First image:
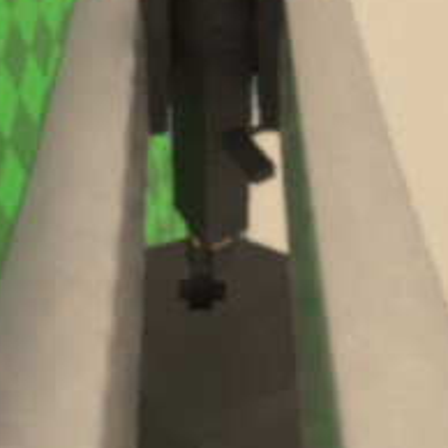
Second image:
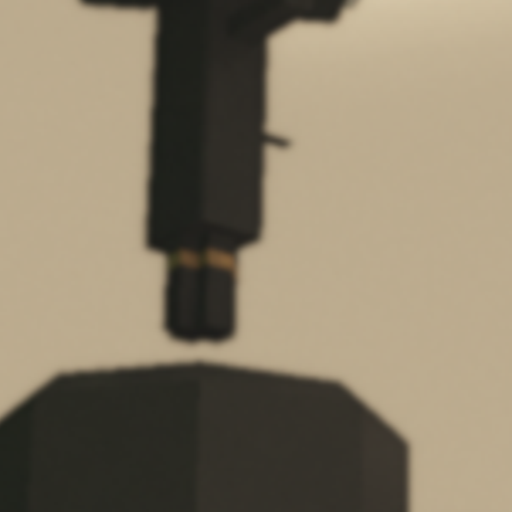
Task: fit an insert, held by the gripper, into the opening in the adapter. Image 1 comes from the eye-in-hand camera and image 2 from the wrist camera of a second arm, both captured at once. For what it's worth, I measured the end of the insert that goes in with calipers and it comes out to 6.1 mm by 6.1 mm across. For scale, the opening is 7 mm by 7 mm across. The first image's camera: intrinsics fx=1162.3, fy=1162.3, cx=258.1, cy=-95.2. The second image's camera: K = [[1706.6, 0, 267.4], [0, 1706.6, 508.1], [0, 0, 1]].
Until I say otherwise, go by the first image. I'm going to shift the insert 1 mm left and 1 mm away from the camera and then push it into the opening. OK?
Not yet. Twist the insert 34° clockwise, as seen from its back end. Then make that move, and slide it straight in.
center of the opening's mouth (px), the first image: (201, 290)
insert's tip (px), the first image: (210, 258)
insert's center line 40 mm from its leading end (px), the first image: (211, 29)
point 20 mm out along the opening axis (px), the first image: (199, 190)
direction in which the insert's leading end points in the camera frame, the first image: [-0.03, 0.85, 0.53]
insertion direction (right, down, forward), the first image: [-0.01, 0.85, 0.53]
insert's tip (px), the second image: (199, 335)
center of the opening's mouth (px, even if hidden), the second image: (180, 423)
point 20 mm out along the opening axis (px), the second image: (187, 207)
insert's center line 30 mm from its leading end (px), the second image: (211, 21)
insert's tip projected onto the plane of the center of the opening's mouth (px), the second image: (196, 421)
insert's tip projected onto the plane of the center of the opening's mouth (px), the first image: (210, 296)
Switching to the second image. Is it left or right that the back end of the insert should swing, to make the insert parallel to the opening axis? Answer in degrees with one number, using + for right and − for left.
-1
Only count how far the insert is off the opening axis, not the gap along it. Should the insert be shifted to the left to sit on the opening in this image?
Yes
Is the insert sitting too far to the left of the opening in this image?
No
